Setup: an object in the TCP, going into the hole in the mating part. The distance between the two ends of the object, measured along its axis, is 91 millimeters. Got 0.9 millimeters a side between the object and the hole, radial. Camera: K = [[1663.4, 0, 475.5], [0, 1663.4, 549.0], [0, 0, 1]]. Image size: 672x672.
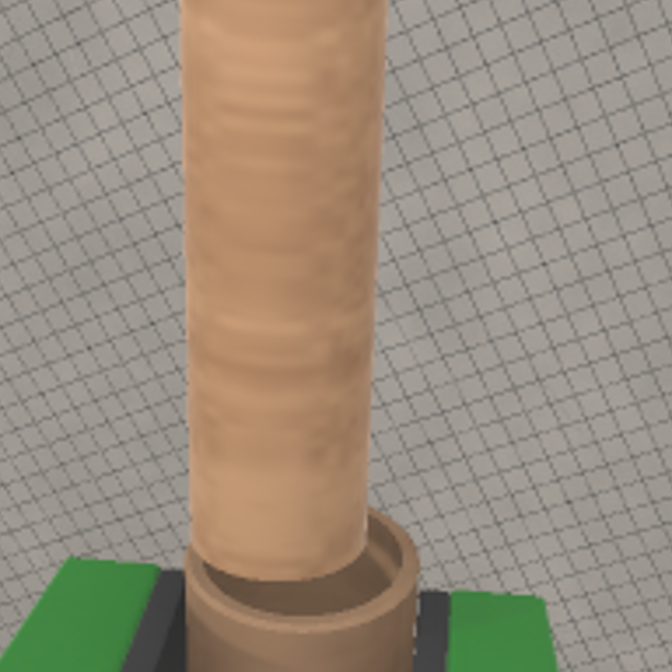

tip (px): [278, 535]
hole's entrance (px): [302, 554]
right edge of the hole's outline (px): [402, 555]
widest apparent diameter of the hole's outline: 200 px
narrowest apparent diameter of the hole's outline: 117 px
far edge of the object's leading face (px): [279, 492]
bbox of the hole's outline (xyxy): [202, 498, 402, 616]
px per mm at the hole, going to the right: 14.1
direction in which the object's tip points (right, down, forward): [-0.07, 0.86, 0.51]
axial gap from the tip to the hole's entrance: 1.7 mm
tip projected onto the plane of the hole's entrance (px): [278, 554]
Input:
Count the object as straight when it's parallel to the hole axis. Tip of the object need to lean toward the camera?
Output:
No
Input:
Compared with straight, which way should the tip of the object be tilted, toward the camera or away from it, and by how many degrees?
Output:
Away from the camera, 5°
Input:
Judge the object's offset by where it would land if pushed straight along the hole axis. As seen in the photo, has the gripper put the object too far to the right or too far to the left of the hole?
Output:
It has put it too far to the left.
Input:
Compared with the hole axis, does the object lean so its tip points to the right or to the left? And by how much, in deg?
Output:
0 degrees
